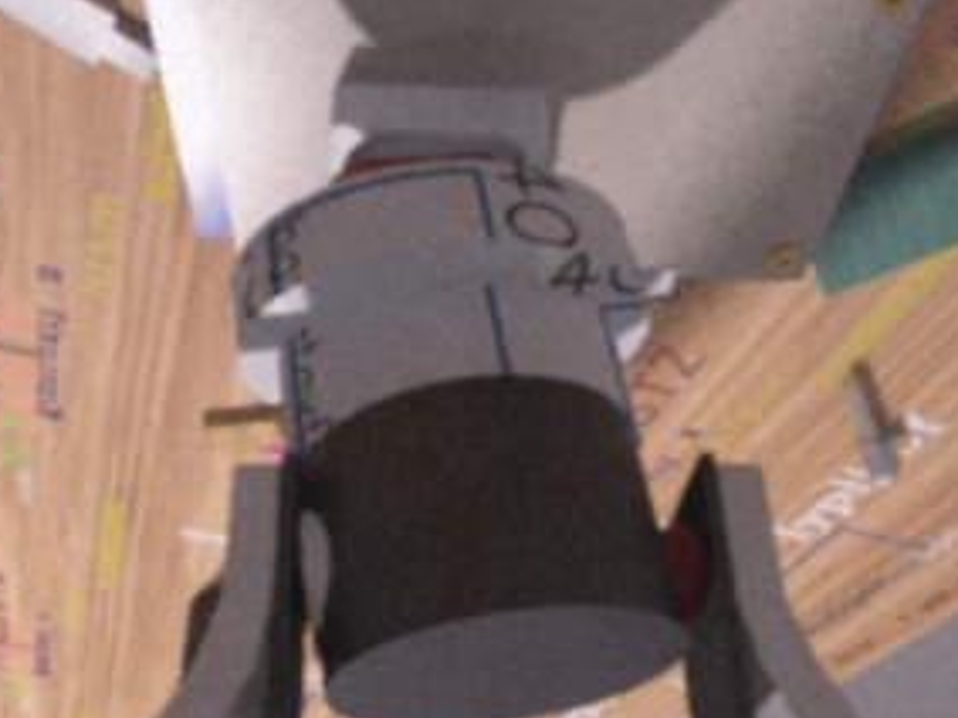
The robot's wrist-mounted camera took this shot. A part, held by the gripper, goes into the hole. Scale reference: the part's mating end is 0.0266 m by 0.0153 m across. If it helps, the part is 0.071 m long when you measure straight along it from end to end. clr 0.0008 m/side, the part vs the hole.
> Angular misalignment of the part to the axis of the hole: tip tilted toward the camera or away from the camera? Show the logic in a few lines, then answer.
If it were straight, the part would be seen about 38° from end-on
It's seen about 43° from end-on
Its tail end leans 43 - 38 = 5° away from the camera, so its tip points toward the camera
=> toward
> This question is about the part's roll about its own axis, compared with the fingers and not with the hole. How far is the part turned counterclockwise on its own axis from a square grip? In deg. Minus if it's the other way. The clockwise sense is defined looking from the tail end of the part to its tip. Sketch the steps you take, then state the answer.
Across its tip, its midline runs from (327, 207) to (509, 192)
Square in the fingers, that would run from (328, 208) to (509, 192)
So it's rolled about 0°
=> 0
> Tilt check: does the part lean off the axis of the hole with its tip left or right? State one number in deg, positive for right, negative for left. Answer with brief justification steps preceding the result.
Tip at (419, 200)
50 mm back along its center line: (477, 511)
If it were straight, that would be at (418, 495)
The difference has a component of 59.2 px right
At about 8.72 px/mm, that's 59.2 / 8.72 = 6.8 mm
Its tail end leans asin(6.8 / 50) = 8° that way, so its tip points left
=> -8
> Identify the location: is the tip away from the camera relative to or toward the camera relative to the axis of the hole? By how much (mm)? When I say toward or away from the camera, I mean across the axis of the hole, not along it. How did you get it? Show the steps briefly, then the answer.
Tip at (419, 200), hole at (437, 188)
Gap along the axis ≈ 9.8 mm
Pushed straight in, it lands at (419, 154)
Its miss has a component of 33.7 px toward the camera
Scale that way ≈ 6.07 px/mm
Offset = 33.7 / 6.07 = 5.6 mm
=> 5.6 mm toward
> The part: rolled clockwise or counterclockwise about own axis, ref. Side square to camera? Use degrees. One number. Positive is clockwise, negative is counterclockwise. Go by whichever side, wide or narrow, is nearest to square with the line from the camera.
+9
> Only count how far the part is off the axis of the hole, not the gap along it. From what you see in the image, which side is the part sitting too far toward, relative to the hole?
The left
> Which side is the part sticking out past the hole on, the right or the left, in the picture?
left
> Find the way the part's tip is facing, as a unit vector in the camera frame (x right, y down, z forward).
[-0.14, -0.90, 0.42]
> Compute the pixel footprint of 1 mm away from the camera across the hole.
5.9
